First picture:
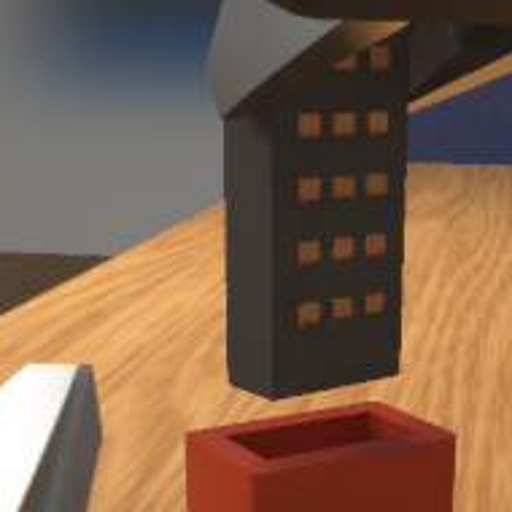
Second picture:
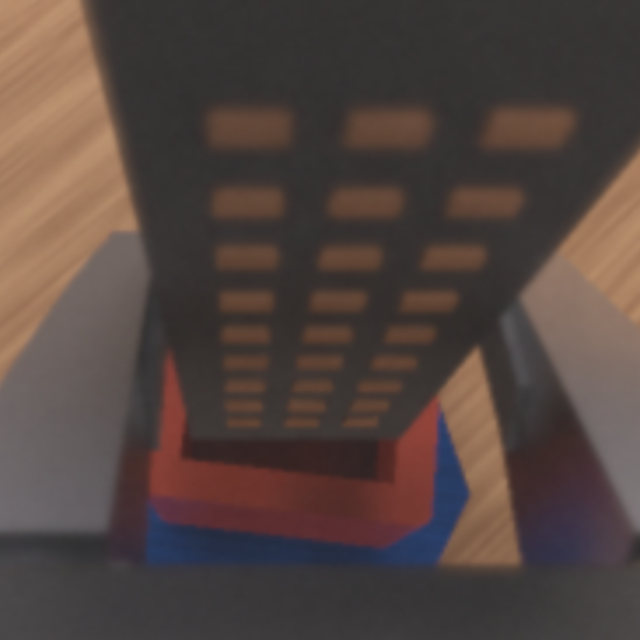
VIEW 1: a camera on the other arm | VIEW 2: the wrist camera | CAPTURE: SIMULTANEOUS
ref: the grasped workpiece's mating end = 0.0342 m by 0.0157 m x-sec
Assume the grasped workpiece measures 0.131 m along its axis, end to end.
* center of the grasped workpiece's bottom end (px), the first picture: (315, 381)
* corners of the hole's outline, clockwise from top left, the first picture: (222, 436), (368, 411), (417, 432), (266, 460)
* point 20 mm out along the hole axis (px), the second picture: (298, 393)
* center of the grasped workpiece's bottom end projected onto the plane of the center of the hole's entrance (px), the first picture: (314, 431)

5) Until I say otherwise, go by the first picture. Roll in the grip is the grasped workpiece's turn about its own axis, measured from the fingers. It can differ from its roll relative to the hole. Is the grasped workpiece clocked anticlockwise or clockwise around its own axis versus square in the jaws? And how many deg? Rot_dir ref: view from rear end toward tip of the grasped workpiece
0.0°
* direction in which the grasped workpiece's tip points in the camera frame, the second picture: [0.00, 0.29, 0.96]
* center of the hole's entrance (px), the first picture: (321, 434)
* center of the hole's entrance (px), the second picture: (292, 418)
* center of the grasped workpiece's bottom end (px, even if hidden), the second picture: (295, 391)
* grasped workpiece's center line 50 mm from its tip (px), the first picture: (317, 137)
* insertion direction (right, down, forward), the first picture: [-0.01, 0.95, 0.32]

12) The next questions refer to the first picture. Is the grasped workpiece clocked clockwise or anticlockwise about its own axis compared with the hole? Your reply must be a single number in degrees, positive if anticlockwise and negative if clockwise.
6.7

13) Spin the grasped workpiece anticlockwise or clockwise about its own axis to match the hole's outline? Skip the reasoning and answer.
clockwise
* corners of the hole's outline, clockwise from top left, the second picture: (193, 354), (402, 378), (394, 484), (179, 459)
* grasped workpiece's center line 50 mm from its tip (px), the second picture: (316, 302)
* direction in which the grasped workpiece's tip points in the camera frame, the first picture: [-0.01, 0.95, 0.32]

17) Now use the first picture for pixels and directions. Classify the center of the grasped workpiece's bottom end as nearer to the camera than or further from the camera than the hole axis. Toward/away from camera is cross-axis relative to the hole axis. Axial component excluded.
further

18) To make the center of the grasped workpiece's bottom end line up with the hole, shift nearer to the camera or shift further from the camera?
nearer
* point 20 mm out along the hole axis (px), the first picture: (322, 342)
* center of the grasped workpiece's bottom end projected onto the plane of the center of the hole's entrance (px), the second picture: (292, 405)
